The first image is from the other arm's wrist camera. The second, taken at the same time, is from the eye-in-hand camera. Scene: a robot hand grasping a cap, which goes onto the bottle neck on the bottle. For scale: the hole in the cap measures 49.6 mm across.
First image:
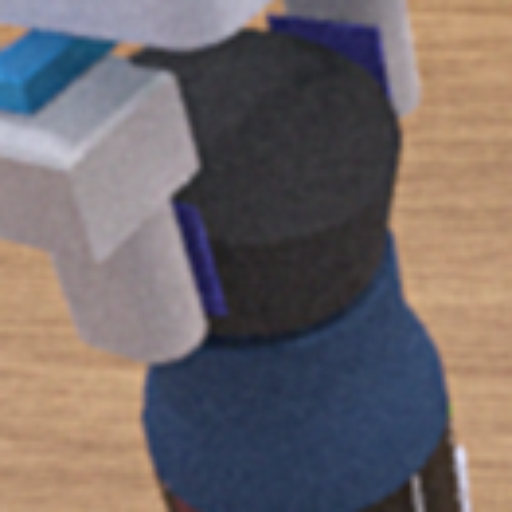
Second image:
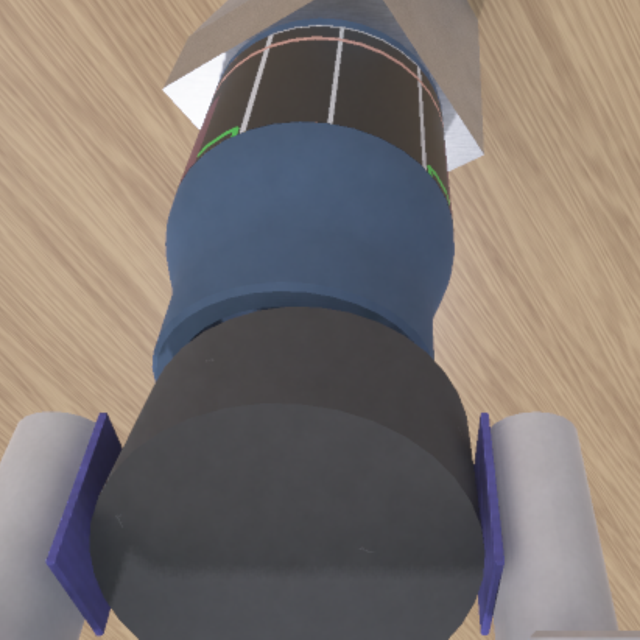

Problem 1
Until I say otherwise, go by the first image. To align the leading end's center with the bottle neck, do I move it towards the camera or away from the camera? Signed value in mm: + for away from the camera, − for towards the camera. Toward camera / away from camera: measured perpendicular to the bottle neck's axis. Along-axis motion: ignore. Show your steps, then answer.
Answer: The first image: leading end at (236, 222), bottle neck at (261, 261)
The second image: leading end at (307, 445), bottle neck at (294, 385)
Let g be the gap along the axis, d the offset away from the first image's camera, and s the offset to the right in the first image
s ≈ -2.8 mm
In the first image it looks 7.7 mm out along the axis: 0.8 g + 0.61 d = 7.7
In the second image it looks 3.3 mm across the axis (right is positive): -0.62 d - 0.78 s = 3.3
Solving: g = 11.0 mm, d = -1.8 mm
=> +1.8
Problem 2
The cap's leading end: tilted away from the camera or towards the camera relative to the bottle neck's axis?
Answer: away
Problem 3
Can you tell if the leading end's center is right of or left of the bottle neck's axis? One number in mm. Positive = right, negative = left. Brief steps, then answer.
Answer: Leading end at (236, 222), bottle neck at (261, 261)
Gap along the axis ≈ 11.1 mm
Pushed straight on, it lands at (247, 271)
Its miss has a component of 15.2 px left
Scale that way ≈ 5.53 px/mm
Offset = 15.2 / 5.53 = 2.7 mm
=> -2.7
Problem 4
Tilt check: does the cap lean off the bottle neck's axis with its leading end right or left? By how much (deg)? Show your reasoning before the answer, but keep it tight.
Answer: Leading end at (236, 222)
20 mm back along its center line: (241, 136)
If it were straight, that would be at (213, 126)
The difference has a component of 24.8 px right
At about 6.01 px/mm, that's 24.8 / 6.01 = 4.1 mm
Its tail end leans asin(4.1 / 20) = 12° that way, so its leading end points left
=> left, 12°
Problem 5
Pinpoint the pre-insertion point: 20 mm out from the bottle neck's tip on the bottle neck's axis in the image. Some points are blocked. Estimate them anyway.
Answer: (240, 171)
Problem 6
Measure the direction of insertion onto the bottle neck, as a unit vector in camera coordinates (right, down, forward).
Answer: [0.21, 0.76, 0.61]
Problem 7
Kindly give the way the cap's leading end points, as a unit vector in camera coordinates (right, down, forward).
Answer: [-0.02, 0.67, 0.74]
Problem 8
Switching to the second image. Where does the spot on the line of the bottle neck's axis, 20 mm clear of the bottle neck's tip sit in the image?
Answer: (280, 496)
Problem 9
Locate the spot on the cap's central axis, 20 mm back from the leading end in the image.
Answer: (290, 550)
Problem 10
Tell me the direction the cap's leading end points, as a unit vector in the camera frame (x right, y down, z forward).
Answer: [0.00, -0.36, 0.93]
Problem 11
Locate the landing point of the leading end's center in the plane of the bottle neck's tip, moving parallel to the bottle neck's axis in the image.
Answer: (313, 388)
